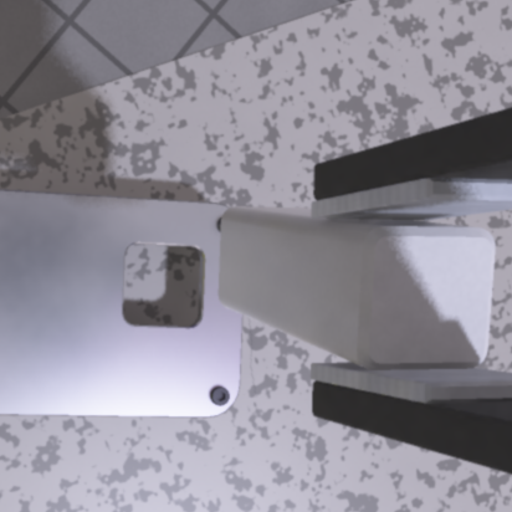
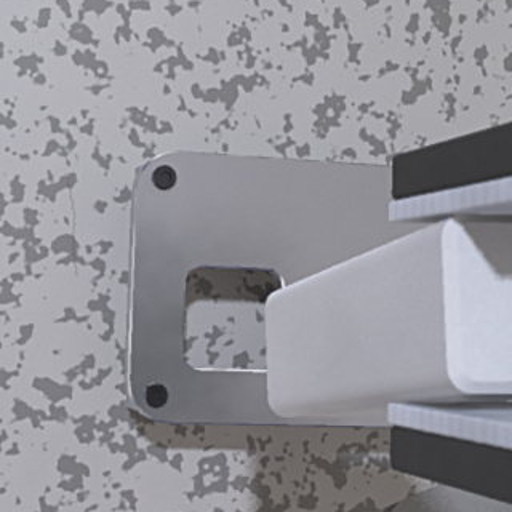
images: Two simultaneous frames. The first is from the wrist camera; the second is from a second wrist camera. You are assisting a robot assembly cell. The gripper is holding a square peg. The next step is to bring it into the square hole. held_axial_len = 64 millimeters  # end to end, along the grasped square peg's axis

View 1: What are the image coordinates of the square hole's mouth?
(164, 285)
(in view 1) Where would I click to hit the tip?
(266, 257)
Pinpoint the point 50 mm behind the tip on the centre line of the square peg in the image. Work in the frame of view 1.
(384, 288)
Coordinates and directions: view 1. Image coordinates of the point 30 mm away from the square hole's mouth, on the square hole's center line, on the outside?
(199, 284)
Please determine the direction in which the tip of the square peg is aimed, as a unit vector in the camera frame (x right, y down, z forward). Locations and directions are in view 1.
[-0.23, -0.14, 0.96]
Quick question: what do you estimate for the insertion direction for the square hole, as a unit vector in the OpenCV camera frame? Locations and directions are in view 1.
[-0.23, -0.03, 0.97]
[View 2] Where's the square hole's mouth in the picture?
(233, 318)
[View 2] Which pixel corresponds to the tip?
(324, 353)
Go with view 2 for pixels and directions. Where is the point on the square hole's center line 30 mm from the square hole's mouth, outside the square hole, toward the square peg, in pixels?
(280, 319)
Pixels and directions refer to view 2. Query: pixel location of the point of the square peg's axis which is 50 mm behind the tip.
(474, 316)
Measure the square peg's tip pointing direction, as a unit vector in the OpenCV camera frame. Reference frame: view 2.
[-0.24, 0.09, 0.97]
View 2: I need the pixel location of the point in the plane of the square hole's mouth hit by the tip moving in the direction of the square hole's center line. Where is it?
(216, 344)
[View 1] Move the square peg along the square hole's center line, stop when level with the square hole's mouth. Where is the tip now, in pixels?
(177, 265)
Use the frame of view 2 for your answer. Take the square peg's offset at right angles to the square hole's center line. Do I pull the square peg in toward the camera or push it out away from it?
Push it out away from the camera, 3 mm.
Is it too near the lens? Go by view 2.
Yes
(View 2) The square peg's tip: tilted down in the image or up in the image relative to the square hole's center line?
down
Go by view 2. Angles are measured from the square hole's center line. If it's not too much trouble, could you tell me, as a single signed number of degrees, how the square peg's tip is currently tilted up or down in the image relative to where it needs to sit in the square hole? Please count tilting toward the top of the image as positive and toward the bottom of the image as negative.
-7°
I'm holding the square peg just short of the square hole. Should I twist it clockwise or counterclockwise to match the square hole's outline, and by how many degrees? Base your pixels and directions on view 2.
Clockwise, 2 degrees.
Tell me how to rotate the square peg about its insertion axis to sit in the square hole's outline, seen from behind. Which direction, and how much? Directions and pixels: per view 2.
Clockwise, 2 degrees
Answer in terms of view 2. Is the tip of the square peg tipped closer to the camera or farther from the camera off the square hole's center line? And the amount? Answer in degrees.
0°
